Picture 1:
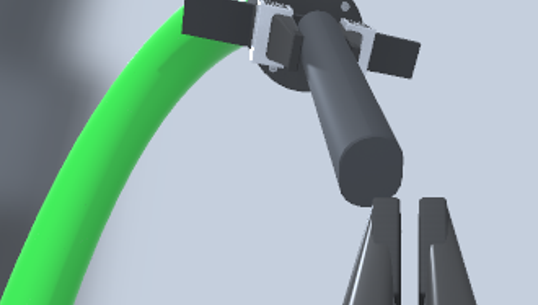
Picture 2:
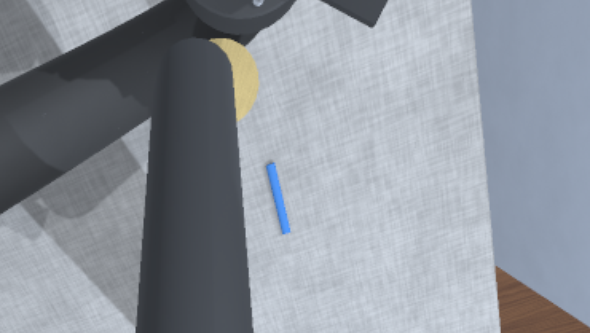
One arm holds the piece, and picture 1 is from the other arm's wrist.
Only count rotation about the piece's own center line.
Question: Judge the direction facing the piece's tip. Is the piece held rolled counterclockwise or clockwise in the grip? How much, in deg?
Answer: 15 degrees counterclockwise

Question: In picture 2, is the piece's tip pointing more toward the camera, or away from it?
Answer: away

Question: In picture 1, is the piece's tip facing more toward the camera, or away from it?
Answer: toward

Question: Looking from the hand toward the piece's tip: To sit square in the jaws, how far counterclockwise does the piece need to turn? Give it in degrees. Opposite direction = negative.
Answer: 15

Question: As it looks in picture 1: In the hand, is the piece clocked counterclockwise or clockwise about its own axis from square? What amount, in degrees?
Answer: 15 degrees counterclockwise
